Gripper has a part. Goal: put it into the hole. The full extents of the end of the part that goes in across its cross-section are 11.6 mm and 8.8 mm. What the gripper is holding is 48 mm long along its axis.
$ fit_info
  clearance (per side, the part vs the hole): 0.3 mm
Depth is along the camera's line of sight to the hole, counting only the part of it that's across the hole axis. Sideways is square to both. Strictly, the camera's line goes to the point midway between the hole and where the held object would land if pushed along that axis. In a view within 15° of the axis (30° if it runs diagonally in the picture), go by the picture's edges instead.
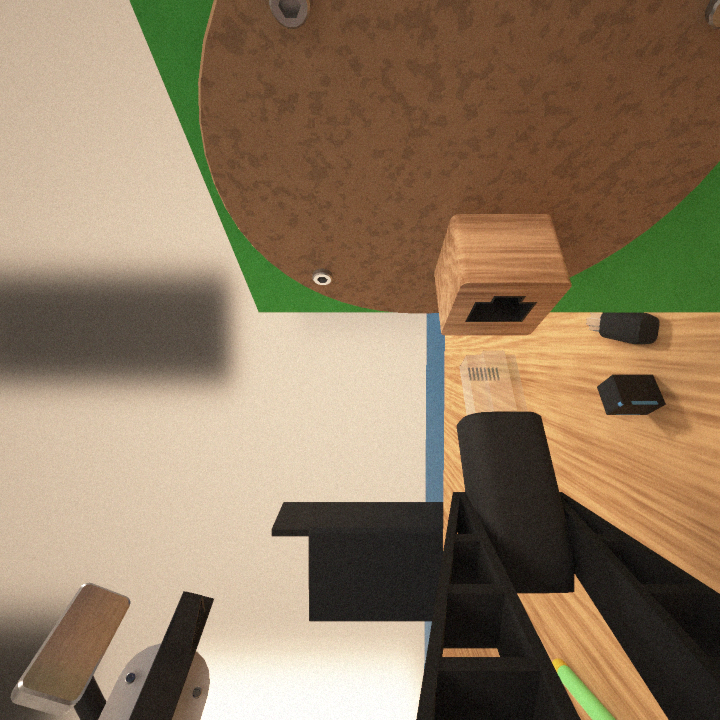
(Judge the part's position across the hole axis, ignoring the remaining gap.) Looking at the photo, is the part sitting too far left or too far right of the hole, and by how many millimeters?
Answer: Too far left, 5 mm
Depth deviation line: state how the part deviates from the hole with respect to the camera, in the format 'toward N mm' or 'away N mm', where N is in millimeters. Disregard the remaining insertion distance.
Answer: away 11 mm
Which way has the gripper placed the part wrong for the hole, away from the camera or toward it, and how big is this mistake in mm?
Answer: Away from the camera, 11 mm.
